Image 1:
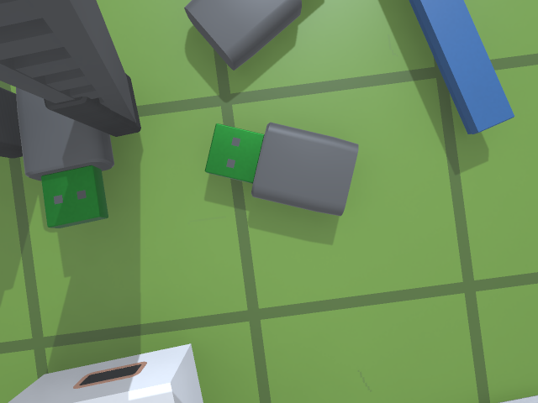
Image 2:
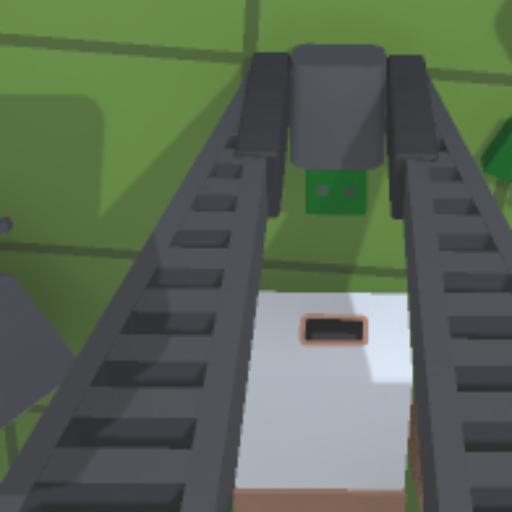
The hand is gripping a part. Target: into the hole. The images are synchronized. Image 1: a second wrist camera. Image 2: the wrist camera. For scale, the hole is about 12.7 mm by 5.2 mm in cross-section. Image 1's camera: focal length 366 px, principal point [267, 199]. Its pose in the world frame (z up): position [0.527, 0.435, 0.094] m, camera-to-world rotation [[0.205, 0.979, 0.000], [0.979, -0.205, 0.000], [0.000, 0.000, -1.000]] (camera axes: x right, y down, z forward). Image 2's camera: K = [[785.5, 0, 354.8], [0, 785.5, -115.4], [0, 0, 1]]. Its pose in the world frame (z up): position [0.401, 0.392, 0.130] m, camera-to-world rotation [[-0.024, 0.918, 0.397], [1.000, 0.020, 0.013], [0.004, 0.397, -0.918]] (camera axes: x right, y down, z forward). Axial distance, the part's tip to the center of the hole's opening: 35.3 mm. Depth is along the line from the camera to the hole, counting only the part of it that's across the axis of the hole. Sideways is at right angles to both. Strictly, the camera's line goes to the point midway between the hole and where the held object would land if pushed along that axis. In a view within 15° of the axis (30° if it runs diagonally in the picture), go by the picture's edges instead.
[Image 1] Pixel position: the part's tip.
[78, 222]
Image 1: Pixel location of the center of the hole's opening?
[111, 374]
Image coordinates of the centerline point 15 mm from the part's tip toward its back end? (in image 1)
[70, 159]
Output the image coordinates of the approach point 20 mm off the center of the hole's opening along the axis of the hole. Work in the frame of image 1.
[93, 288]
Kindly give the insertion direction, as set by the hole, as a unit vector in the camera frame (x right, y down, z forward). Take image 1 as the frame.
[0.20, 0.98, 0.00]
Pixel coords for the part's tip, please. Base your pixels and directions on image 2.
[336, 208]
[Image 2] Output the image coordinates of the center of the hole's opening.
[334, 330]
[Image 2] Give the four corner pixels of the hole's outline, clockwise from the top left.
[305, 318], [363, 319], [363, 341], [304, 340]
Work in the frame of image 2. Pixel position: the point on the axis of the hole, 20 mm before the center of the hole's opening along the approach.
[335, 263]
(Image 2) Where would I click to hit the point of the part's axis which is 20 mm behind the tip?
[337, 120]
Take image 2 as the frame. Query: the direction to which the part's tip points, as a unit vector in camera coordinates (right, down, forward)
[-0.02, 0.96, 0.27]
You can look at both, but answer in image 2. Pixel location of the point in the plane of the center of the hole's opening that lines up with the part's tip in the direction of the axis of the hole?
[333, 330]
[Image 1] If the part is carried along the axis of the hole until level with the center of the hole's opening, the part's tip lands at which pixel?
[110, 374]
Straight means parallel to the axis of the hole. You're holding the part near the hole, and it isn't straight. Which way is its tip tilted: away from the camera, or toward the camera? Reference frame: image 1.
toward
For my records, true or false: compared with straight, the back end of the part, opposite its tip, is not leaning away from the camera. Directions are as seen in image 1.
False
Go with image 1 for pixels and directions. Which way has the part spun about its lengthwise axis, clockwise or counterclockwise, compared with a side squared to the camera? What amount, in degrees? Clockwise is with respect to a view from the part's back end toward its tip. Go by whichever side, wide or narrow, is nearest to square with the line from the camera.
28° clockwise
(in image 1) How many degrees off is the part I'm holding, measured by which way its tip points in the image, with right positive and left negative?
-3°
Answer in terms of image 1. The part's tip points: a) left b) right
a
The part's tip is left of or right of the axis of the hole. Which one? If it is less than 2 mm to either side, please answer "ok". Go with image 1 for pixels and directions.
ok
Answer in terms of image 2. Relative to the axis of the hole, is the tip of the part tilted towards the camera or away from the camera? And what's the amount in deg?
7° towards
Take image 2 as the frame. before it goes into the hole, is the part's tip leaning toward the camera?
yes
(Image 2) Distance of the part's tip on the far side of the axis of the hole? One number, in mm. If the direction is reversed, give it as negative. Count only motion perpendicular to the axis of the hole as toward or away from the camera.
-0.1
